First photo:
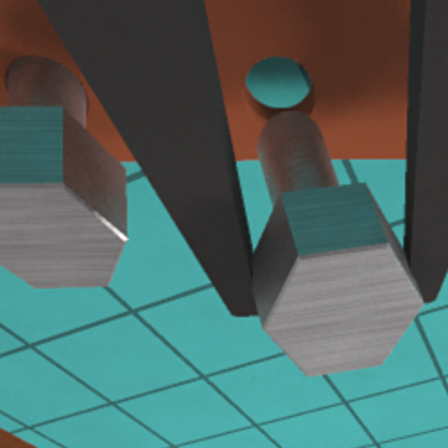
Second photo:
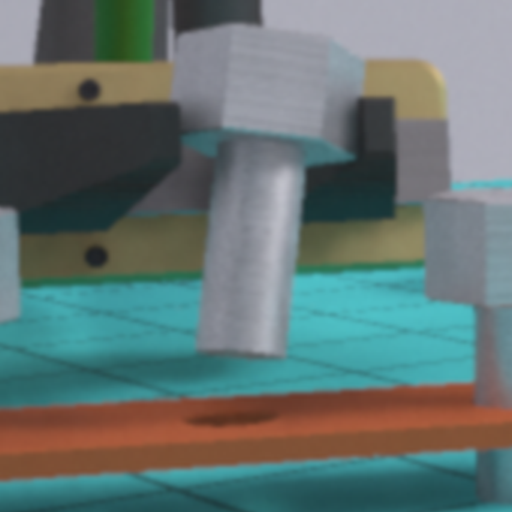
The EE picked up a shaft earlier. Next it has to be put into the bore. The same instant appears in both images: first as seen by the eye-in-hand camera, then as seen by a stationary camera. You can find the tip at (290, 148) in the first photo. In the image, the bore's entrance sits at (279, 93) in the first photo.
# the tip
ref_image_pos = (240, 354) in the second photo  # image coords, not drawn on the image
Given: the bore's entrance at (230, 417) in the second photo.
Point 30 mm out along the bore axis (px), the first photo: (288, 212)
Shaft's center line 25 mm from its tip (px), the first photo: (314, 222)
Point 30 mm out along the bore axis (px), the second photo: (226, 239)
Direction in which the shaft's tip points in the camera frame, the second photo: [-0.06, 0.98, -0.18]
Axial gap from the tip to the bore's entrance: 1.1 cm
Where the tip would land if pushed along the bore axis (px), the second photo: (241, 420)
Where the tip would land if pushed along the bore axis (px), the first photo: (287, 106)
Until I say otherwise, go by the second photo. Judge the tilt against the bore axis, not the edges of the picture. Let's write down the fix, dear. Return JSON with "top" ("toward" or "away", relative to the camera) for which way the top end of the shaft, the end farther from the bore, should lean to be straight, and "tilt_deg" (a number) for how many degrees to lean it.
{"top": "toward", "tilt_deg": 14.0}
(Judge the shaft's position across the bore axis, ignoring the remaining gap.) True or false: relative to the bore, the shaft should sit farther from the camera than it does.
True
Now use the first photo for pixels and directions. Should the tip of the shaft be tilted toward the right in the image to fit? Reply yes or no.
yes
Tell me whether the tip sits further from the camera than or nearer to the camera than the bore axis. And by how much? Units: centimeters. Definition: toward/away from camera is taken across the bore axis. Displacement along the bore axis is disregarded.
0.3 cm further
